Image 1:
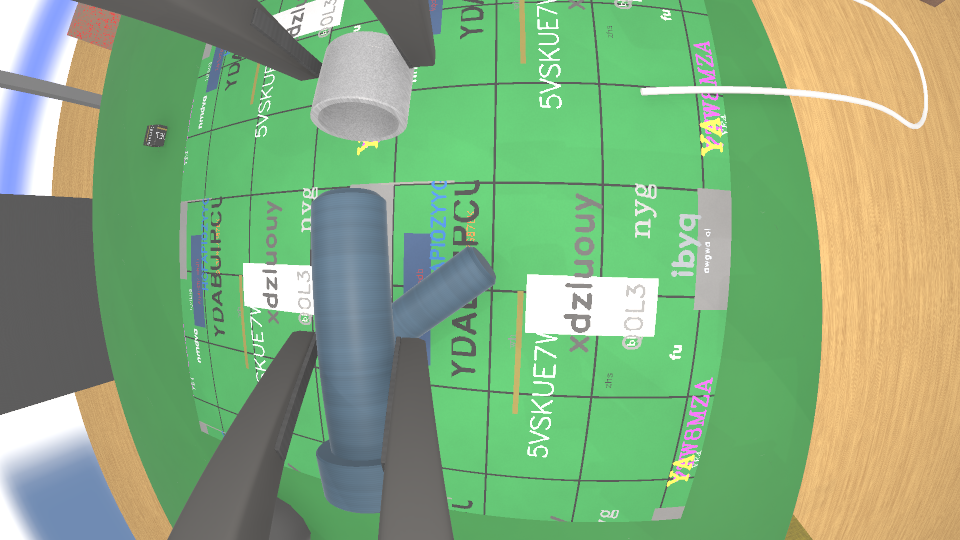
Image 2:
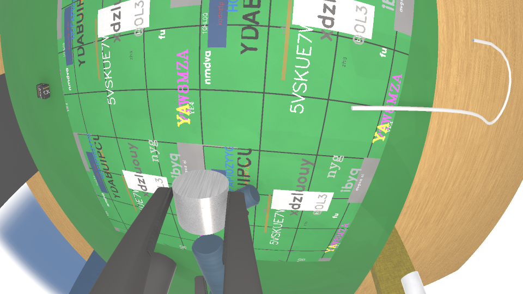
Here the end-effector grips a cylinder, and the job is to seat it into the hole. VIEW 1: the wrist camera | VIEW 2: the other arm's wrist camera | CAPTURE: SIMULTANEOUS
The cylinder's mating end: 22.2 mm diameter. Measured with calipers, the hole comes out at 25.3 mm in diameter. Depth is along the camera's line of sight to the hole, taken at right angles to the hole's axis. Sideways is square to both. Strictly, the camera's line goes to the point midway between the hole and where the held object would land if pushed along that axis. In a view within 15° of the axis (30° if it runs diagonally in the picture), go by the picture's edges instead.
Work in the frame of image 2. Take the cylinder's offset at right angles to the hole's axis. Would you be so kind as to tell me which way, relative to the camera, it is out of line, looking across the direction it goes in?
Away from the camera
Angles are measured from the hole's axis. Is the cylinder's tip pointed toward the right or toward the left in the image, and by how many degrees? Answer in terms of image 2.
Toward the left, 7°
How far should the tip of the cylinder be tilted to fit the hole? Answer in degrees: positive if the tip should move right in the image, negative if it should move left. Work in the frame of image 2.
+7°
